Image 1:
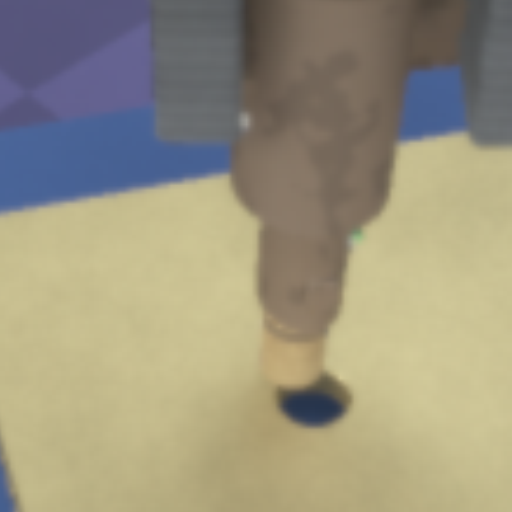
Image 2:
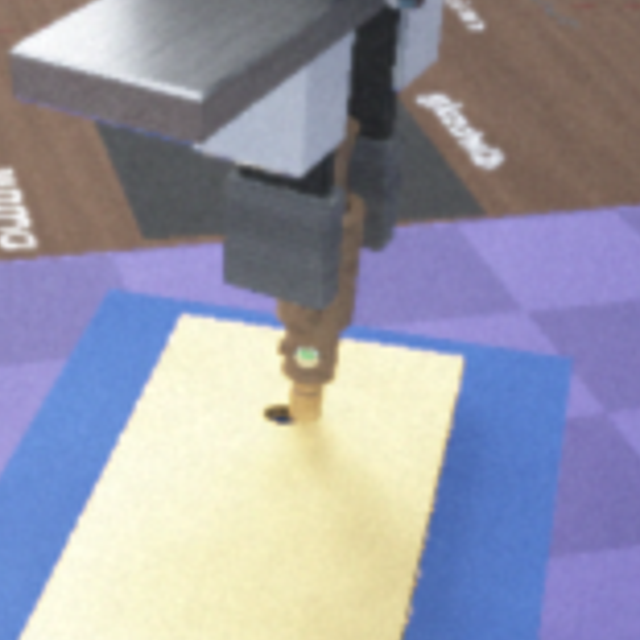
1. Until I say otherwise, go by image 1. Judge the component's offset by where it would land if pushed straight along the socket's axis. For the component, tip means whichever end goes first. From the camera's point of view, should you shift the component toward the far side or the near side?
The near side

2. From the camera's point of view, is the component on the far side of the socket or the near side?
The far side

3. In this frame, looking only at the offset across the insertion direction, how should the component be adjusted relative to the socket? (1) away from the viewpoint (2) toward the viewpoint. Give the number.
2

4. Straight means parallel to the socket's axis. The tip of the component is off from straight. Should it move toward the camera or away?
away

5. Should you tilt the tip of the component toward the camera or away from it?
away

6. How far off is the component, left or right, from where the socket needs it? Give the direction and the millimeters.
2.0 mm left

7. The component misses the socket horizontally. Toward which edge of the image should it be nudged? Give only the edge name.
right

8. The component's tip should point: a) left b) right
b

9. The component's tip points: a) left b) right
a

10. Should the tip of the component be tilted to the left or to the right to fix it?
The tip should be tilted to the right.
